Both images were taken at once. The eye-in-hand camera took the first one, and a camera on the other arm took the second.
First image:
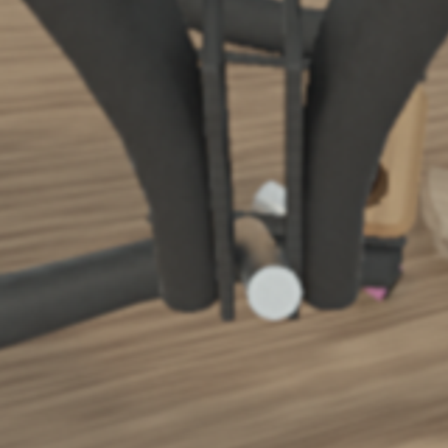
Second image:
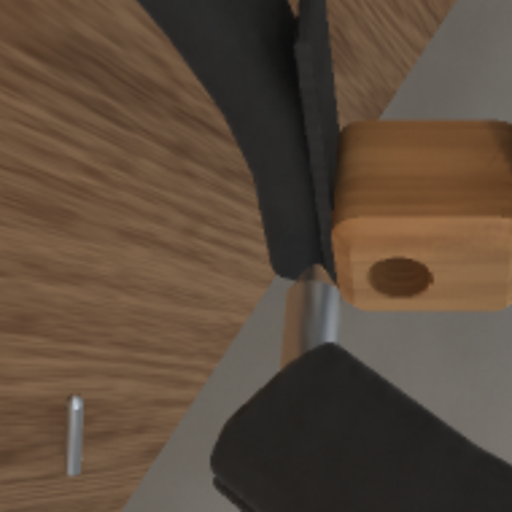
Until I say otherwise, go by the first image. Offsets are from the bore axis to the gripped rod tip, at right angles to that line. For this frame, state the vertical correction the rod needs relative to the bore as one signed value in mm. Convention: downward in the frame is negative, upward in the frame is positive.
+5.9 mm
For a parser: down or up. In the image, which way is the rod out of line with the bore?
down
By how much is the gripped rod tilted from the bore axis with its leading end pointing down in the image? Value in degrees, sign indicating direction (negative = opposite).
-1
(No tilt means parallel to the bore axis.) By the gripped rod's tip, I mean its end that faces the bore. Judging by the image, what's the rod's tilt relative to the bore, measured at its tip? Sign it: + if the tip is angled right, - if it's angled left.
-5°
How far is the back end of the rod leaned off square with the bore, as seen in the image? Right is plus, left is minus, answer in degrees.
5°
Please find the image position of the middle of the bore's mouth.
(363, 183)
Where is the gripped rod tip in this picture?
(246, 234)
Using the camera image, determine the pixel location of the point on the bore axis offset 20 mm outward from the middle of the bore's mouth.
(374, 196)
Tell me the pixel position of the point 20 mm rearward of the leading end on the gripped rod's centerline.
(257, 258)
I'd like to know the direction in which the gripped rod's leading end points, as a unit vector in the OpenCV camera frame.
[-0.11, -0.30, 0.95]
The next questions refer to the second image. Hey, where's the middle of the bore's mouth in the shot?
(399, 279)
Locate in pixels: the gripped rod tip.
(316, 267)
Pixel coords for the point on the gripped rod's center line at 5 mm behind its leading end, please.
(313, 311)
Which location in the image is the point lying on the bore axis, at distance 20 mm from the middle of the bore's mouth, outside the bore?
(395, 429)
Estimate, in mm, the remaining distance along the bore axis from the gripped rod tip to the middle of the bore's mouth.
10.9 mm
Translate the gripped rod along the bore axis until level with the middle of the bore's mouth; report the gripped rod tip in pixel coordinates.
(322, 184)
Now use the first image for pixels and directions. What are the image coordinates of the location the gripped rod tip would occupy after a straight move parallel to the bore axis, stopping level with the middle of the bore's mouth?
(247, 224)
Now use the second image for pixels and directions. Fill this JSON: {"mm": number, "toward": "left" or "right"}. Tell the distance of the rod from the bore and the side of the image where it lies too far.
{"mm": 8.8, "toward": "left"}
